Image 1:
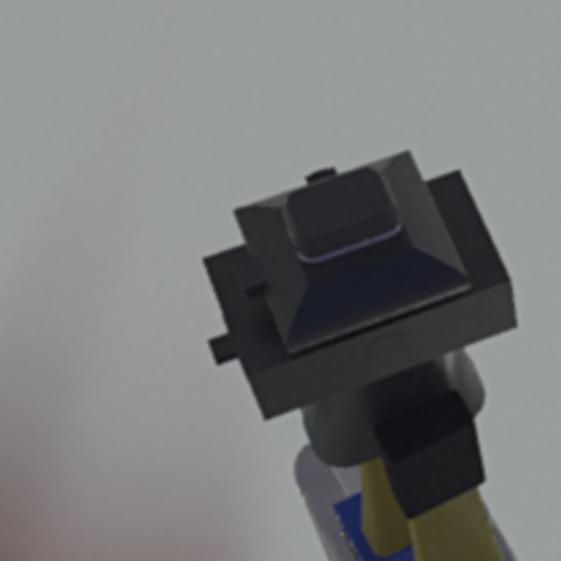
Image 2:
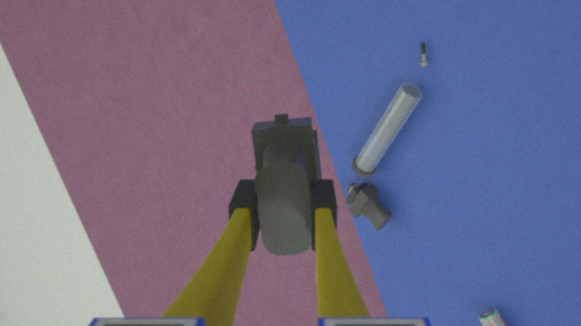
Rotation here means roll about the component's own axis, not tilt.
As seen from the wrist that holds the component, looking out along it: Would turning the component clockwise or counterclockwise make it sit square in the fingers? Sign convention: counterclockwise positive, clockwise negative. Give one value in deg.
-6
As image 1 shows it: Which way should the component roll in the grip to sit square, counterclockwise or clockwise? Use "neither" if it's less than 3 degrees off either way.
Counterclockwise
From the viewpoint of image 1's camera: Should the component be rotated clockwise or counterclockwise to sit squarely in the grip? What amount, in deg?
Counterclockwise, 6 degrees
